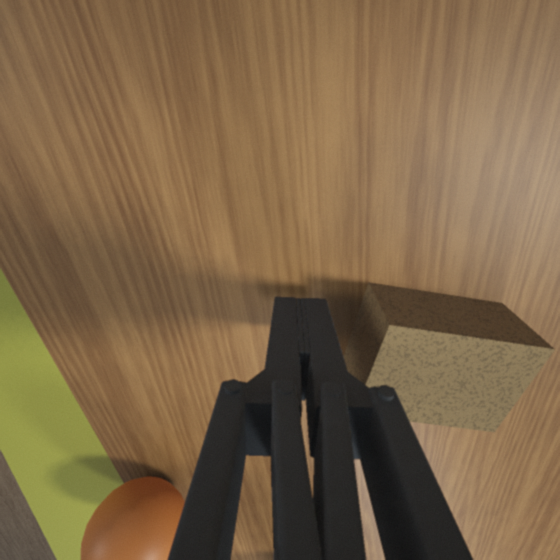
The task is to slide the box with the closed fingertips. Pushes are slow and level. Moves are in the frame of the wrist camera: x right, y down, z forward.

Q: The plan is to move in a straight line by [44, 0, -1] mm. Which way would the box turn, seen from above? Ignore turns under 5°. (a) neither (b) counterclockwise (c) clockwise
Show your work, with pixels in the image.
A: The push goes from [298, 319] to [395, 318].
In the image, it goes mostly right.
The center of mass is at [430, 356]. Projected to the push's height, it's at [425, 347].
The push's line passes above the center of mass.
Pushing right, above the center of mass, turns it clockwise.
Answer: c

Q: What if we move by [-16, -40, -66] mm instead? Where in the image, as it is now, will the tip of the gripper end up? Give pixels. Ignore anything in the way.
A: [251, 195]

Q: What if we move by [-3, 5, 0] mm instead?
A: [291, 329]
